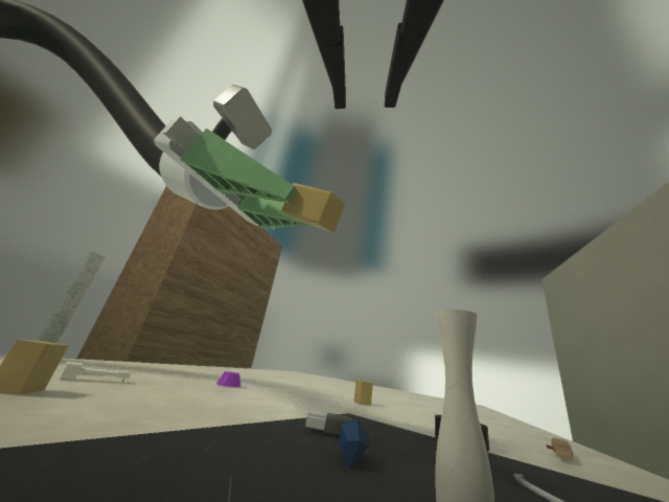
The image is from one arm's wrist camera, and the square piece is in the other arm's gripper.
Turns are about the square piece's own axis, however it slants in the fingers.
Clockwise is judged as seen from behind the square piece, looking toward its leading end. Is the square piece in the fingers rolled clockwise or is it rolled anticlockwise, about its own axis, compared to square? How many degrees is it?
Clockwise, 14°
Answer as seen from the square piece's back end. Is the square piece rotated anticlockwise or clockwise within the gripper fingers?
Clockwise
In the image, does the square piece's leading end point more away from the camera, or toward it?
Toward
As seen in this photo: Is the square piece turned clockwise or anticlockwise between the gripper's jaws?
Anticlockwise
